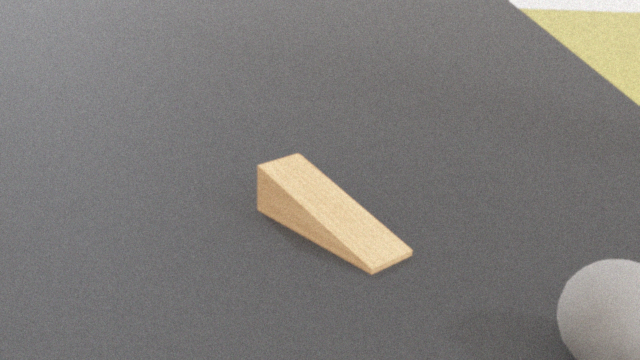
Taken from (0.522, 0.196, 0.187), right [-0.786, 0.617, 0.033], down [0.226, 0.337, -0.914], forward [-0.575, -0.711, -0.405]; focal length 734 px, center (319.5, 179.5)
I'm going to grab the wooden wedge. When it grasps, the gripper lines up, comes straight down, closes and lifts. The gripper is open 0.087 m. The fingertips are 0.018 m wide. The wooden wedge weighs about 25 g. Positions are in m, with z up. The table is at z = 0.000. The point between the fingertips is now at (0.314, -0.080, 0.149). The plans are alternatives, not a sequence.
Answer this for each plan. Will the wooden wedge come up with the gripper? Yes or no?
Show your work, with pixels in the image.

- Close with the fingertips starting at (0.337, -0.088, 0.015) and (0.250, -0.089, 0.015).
Open fingertips: (251, 218) and (375, 179)
Their height above the table: 0.015 m
Way in: clear.
The fingers overlap it by 0.006 m from their tips.
Width at the pads: 0.030 m
Once gripped, the pads press on it head-on.
Weight: about 25 g
Center of mass: (316, 208), 0.001 m horizontally from the middle of where it's gripped
The pads can hold that.
Answer: Yes

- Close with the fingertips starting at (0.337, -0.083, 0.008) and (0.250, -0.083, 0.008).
Open fingertips: (256, 235) and (381, 195)
Their height above the table: 0.008 m
Way in: clear.
The fingers overlap it by 0.012 m from their tips.
Width at the pads: 0.031 m
Once gripped, the pads press on it head-on.
Weight: about 25 g
Center of mass: (316, 208), 0.005 m horizontally from the middle of where it's gripped
The pads can hold that.
Answer: Yes

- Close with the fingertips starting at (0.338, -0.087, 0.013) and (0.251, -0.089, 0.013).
Open fingertips: (251, 223) and (374, 183)
Their height above the table: 0.013 m
Way in: clear.
The fingers overlap it by 0.009 m from their tips.
Width at the pads: 0.030 m
Once gripped, the pads press on it head-on.
Weight: about 25 g
Center of mass: (316, 208), 0.001 m horizontally from the middle of where it's gripped
The pads can hold that.
Answer: Yes

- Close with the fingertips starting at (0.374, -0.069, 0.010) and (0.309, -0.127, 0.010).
Open fingertips: (206, 263) and (254, 188)
Their height above the table: 0.010 m
Way in: a finger hits the wooden wedge at (269, 162).
Answer: No

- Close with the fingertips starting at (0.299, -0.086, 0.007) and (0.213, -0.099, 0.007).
Open fingertips: (312, 214) and (408, 172)
Their height above the table: 0.007 m
Way in: a finger hits the wooden wedge at (304, 190).
Answer: No
